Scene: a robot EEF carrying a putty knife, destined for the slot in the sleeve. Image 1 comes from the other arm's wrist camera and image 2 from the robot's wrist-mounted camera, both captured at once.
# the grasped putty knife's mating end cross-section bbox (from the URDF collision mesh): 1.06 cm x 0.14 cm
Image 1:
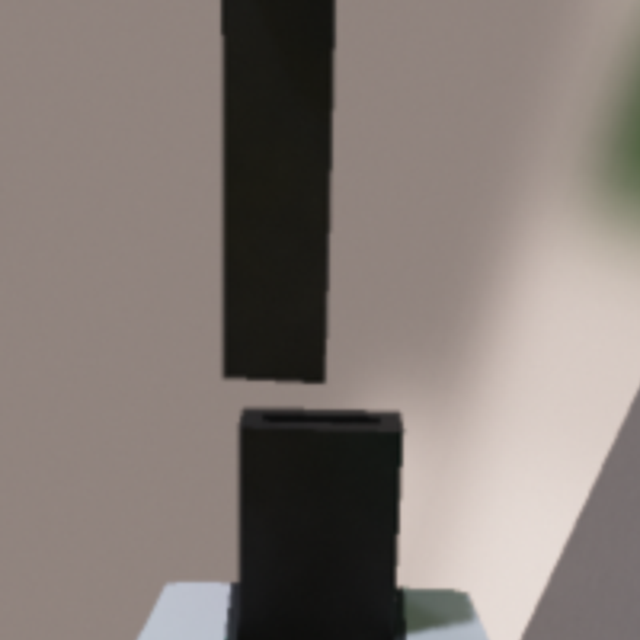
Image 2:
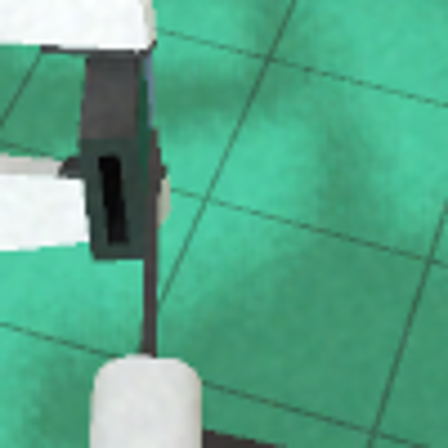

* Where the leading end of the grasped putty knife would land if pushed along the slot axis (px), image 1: (274, 403)
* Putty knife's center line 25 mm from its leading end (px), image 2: (150, 286)
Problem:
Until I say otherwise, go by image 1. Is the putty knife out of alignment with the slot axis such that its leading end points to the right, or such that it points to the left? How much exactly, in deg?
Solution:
0.0°
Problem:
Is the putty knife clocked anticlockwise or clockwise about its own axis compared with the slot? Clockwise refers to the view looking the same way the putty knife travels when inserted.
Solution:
Clockwise
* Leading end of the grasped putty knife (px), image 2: (154, 169)
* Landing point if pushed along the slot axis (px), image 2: (154, 159)
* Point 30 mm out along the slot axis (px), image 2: (104, 344)
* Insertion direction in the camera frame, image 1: [-0.02, 0.95, 0.32]
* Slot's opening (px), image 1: (321, 419)
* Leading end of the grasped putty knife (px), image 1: (274, 380)
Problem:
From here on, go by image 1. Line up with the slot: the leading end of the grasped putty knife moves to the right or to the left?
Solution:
Right
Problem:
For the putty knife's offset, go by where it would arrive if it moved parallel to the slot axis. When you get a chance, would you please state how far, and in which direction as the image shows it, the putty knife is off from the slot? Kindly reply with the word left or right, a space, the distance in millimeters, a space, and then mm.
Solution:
left 4.8 mm
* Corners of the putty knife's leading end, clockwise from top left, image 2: (152, 126), (158, 126), (156, 210), (149, 210)
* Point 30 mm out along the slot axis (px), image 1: (329, 107)
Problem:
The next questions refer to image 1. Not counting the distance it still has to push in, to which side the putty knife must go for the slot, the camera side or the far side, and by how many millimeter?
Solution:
To the camera side, 5.3 mm.
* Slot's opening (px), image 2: (113, 200)
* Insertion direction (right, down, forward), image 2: [0.02, -0.62, 0.78]
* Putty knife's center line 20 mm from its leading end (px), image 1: (276, 183)
